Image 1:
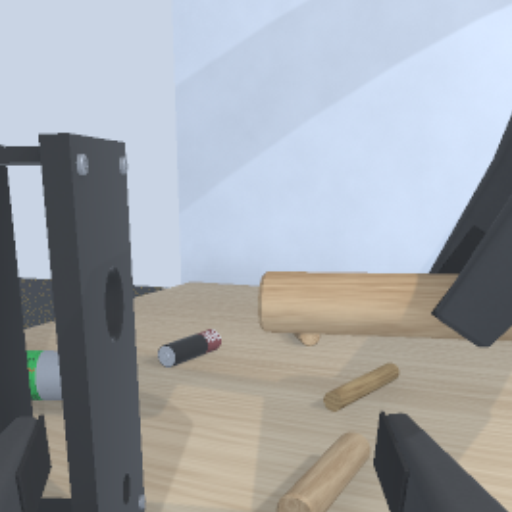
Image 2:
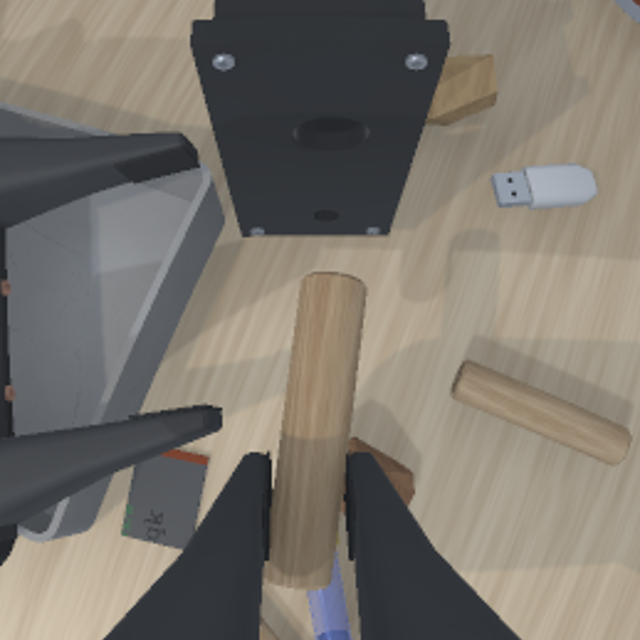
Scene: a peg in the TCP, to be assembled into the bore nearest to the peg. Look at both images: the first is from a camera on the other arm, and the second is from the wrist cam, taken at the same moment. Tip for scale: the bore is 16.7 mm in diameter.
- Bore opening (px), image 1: (114, 304)
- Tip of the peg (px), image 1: (262, 301)
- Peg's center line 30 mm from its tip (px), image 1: (396, 305)
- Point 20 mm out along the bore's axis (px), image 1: (198, 304)
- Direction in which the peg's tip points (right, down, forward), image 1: [-0.97, -0.06, 0.23]
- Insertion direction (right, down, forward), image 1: [-0.99, -0.01, 0.10]
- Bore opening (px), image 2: (331, 136)
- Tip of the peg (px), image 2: (334, 280)
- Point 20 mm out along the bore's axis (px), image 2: (333, 216)
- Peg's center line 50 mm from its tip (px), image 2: (304, 519)
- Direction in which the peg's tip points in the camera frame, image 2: [0.13, -0.99, 0.07]
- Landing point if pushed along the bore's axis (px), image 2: (331, 135)
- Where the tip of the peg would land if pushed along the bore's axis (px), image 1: (114, 301)
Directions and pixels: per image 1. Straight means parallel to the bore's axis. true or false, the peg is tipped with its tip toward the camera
false
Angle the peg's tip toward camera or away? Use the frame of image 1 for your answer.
toward
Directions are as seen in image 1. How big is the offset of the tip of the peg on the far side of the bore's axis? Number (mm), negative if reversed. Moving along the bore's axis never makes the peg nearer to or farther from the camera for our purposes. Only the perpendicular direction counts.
-0.1
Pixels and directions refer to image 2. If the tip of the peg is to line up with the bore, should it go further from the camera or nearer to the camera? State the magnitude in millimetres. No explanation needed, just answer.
Further, 0.6 mm
